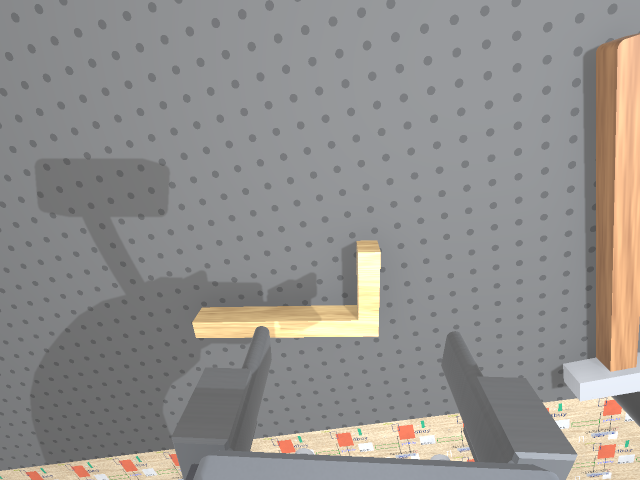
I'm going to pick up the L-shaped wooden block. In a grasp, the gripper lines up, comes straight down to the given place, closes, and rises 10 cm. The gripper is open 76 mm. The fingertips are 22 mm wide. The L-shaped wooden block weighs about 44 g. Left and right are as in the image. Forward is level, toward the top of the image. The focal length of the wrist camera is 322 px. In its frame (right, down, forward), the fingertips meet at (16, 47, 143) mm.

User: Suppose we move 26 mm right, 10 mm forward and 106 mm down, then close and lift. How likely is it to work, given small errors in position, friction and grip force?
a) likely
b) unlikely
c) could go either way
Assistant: b
